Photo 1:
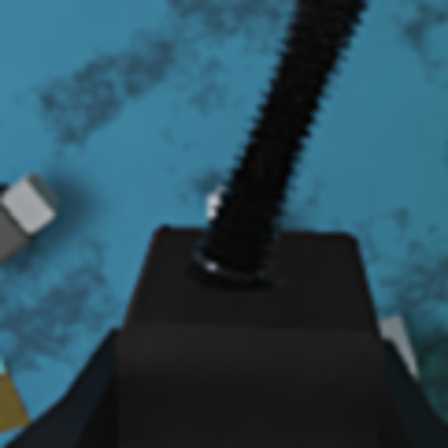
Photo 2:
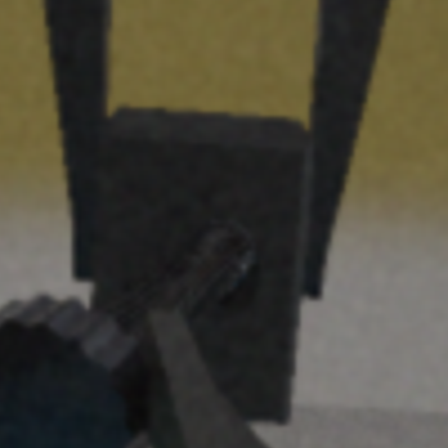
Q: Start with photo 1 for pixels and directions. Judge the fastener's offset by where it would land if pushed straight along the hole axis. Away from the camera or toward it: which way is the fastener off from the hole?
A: toward
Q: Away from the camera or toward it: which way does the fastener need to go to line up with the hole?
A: away
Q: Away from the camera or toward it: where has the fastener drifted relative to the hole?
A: Toward it
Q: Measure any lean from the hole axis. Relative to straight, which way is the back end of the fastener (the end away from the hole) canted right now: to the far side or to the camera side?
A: Far side
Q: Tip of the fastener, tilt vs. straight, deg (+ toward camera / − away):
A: 10°
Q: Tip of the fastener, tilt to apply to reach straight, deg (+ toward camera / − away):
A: -10°
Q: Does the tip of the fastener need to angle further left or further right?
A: Further right
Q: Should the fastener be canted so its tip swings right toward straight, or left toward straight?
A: Right
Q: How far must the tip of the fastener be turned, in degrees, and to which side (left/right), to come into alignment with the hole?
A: 19 degrees, right
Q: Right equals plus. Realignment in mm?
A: 2 mm
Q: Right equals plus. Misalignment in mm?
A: -2 mm
